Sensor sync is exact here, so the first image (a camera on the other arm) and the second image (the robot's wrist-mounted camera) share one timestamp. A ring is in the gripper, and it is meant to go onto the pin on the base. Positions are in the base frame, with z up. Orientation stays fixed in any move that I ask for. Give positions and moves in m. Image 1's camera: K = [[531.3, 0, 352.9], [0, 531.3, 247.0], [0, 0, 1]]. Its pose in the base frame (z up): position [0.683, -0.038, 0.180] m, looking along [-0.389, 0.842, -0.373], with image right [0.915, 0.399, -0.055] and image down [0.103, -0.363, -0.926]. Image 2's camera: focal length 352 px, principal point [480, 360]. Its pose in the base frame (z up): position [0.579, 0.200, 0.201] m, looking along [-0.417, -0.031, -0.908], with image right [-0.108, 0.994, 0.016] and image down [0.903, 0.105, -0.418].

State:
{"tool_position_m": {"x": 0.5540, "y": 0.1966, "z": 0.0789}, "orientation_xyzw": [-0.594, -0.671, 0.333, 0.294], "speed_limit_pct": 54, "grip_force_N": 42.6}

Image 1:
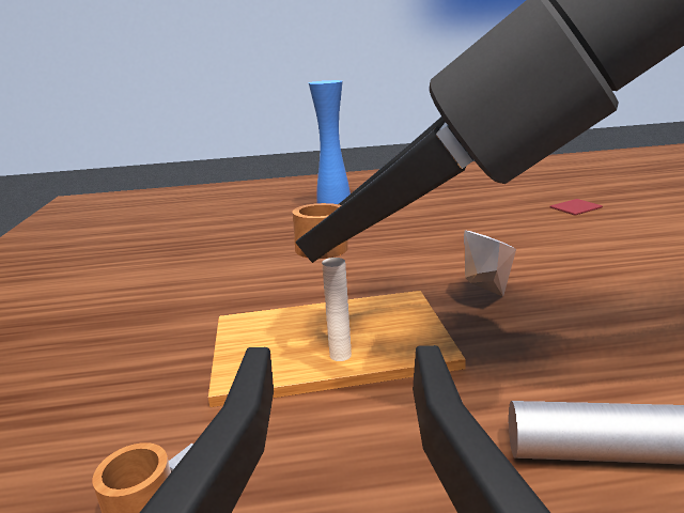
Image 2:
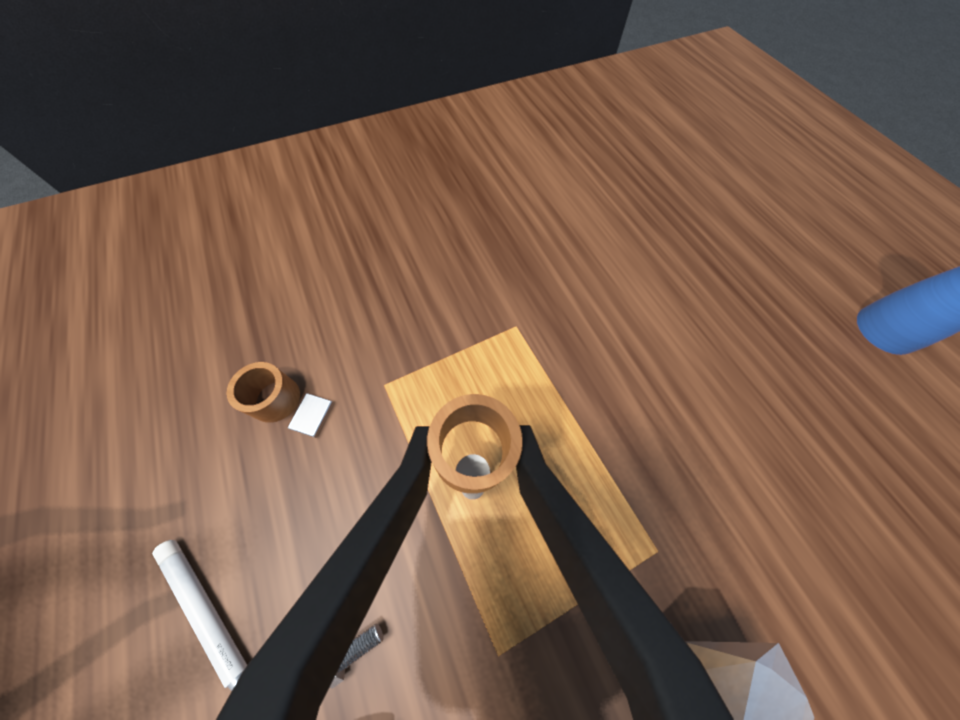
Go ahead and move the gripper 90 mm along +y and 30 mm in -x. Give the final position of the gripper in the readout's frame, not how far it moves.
{"x": 0.5240, "y": 0.2866, "z": 0.0789}
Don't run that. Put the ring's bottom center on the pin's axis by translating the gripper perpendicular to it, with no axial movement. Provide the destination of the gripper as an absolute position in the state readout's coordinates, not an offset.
{"x": 0.5602, "y": 0.1974, "z": 0.0789}
